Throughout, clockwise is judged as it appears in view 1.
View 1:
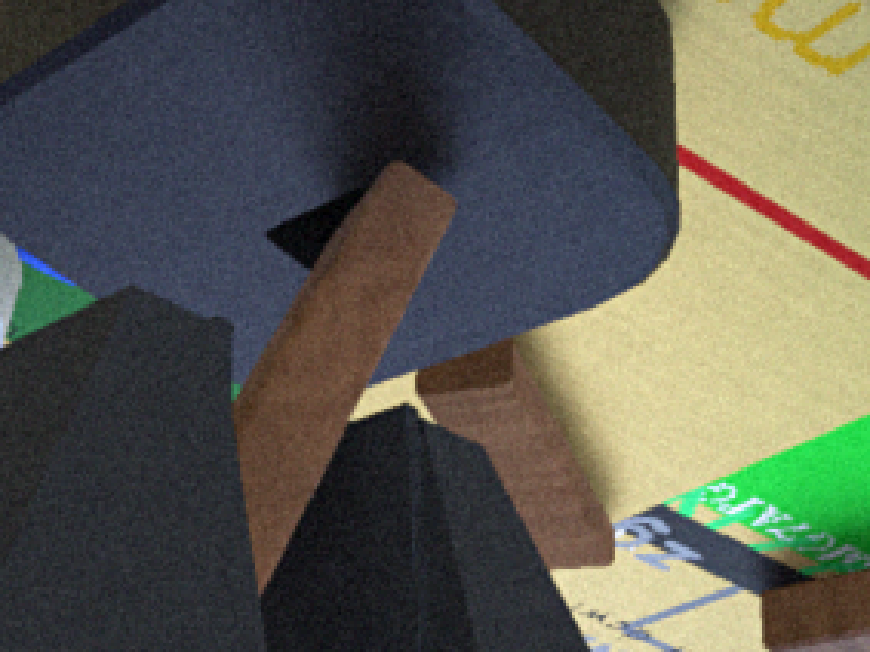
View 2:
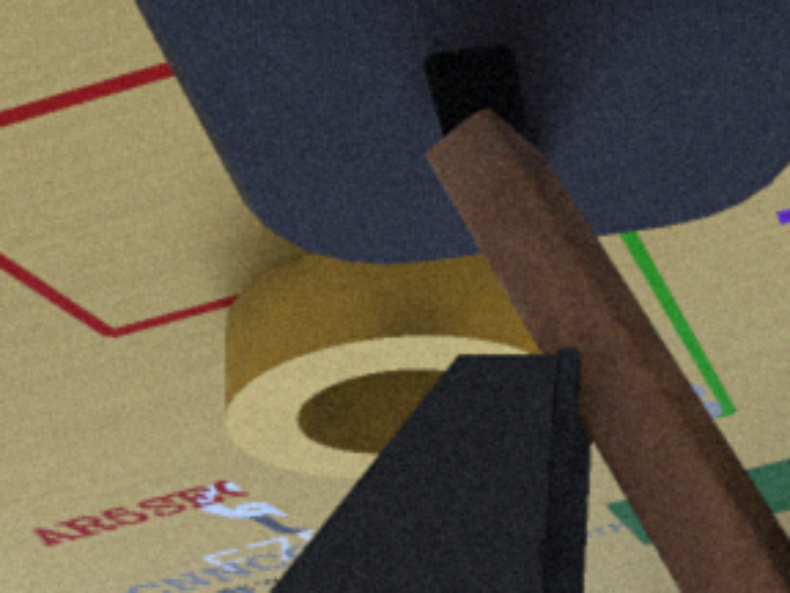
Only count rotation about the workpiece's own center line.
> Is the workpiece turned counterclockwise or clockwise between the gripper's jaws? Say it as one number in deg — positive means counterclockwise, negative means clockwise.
23
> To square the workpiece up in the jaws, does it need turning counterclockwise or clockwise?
clockwise
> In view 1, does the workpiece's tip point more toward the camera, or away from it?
away
